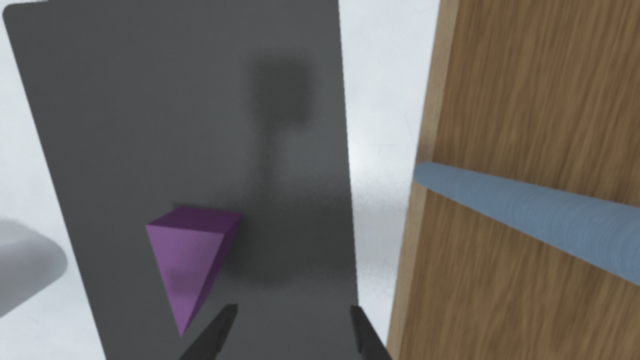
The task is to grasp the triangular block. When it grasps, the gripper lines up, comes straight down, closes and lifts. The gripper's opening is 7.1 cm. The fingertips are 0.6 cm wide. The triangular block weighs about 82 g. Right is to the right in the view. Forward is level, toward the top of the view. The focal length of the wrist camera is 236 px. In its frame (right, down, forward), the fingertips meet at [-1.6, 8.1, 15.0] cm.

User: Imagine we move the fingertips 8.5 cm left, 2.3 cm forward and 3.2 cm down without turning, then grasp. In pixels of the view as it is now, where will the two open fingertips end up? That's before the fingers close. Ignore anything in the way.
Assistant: [133, 251] and [230, 253]

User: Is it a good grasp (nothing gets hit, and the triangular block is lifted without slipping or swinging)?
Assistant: Yes.

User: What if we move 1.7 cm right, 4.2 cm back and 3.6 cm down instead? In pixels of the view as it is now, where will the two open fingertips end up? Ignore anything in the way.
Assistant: [276, 320] and [363, 321]
